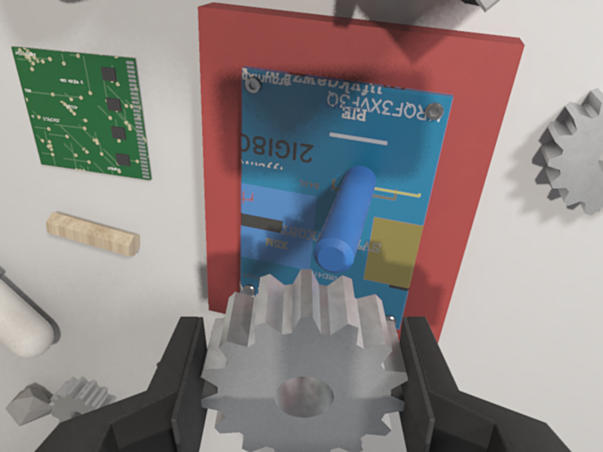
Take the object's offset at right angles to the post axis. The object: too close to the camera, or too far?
Too far
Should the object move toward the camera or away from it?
toward
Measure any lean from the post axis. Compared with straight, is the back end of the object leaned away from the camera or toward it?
Toward the camera
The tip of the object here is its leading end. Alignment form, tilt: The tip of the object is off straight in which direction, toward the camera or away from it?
The tip is off straight by 4° away from the camera.
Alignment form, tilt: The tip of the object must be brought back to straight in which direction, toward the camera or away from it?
The tip must be brought back 4° toward the camera.
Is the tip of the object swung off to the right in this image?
No.
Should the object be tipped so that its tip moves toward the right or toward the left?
Its tip should move toward the right.
